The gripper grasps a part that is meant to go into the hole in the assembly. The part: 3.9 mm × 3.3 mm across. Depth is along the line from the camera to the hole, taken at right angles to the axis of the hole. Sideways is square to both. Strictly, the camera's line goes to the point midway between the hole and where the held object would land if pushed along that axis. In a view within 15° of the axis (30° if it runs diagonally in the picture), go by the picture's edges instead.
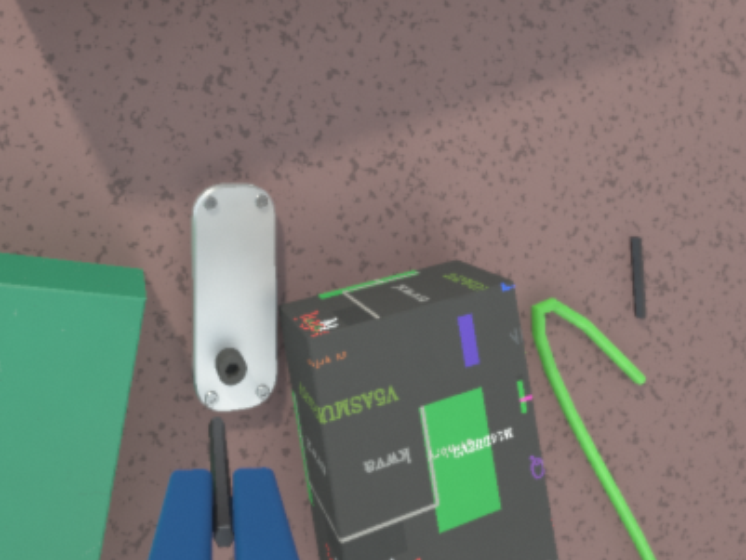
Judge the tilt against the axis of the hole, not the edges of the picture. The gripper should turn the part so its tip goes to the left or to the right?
So the tip goes to the left.
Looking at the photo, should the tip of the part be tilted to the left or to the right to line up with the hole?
To the left.
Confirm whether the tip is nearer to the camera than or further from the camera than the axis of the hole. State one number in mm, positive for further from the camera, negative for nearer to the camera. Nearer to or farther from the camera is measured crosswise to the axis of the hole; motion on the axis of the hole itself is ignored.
-8.8
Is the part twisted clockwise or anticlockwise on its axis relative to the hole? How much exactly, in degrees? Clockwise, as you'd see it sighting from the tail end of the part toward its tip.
Can't tell exactly from this view: somewhere between 26° clockwise and 10° anticlockwise. I'd look again from closer, or from another side.
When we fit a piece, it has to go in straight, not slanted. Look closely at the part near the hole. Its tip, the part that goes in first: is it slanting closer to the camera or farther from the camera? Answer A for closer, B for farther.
B
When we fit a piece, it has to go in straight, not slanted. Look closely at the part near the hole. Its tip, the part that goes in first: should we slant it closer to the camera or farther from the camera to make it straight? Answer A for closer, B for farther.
A
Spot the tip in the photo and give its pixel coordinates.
(216, 423)
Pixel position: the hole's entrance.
(232, 371)
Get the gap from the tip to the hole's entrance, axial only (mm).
33.5 mm
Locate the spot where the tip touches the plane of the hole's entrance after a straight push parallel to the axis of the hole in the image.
(196, 357)
